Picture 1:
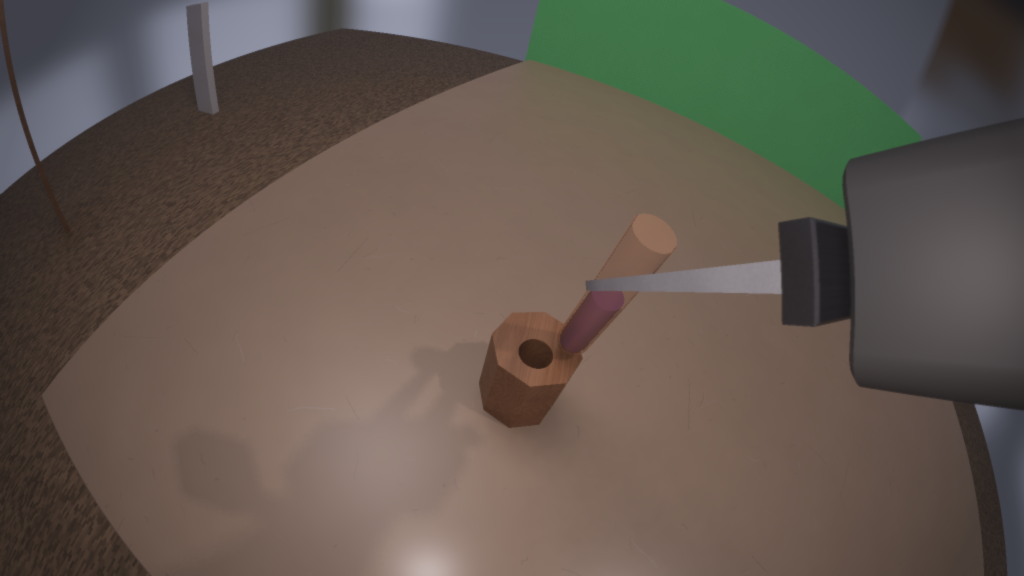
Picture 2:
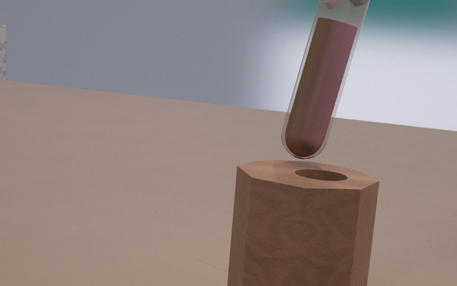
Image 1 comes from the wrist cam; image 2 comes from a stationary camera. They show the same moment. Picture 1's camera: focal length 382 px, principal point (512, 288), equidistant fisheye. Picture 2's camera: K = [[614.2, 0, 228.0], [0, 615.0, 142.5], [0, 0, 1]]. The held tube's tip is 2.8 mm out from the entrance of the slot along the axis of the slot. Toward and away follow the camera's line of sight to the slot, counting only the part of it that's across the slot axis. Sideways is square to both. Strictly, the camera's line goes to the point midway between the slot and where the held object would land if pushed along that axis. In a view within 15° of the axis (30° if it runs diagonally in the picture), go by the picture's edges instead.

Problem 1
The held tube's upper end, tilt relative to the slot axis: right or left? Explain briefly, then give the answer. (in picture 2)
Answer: Bottom at (298, 157)
50 mm back along its center line: (332, 41)
If it were straight, that would be at (309, 37)
The difference has a component of 22.6 px right
At about 2.46 px/mm, that's 22.6 / 2.46 = 9.2 mm
Its upper end leans asin(9.2 / 50) = 11° that way, so its bottom points left
Answer: Right
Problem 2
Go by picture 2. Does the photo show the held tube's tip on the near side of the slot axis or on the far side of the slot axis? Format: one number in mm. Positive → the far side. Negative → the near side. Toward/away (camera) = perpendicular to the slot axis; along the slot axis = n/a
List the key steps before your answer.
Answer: Picture 2: bottom at (298, 157), slot at (321, 174)
Picture 1: bottom at (568, 345), slot at (535, 353)
Let g be the gap along the axis, d the offset away from picture 2's camera, and s the offset to the right in picture 2
s ≈ -9.9 mm
In picture 2 it looks 6.1 mm out along the axis: 0.98 g + 0.19 d = 6.1
In picture 1 it looks 15.8 mm across the axis (right is positive): 0.98 d + 0.19 s = 15.8
Solving: g = 2.7 mm, d = 18.0 mm
Answer: 18.0
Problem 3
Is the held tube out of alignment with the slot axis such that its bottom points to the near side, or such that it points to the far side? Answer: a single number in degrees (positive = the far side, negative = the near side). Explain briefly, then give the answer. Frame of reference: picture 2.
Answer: If it were straight, the held tube would be seen about 80° from end-on
It's seen about 83° from end-on
Its upper end leans 83 - 80 = 3° to the far side, so its bottom points to the near side
Answer: -3
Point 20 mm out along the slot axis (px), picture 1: (545, 333)
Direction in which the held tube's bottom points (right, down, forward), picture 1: [-0.20, 0.53, 0.83]
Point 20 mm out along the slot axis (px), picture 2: (326, 124)
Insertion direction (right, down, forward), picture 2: [-0.08, 0.99, 0.15]
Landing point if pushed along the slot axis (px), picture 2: (297, 164)
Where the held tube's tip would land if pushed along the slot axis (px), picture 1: (567, 348)
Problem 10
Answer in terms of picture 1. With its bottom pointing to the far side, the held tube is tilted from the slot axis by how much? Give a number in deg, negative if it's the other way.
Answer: 10
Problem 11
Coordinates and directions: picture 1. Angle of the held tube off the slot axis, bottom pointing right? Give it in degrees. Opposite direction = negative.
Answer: -5
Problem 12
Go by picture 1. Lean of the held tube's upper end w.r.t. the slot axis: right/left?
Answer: Right
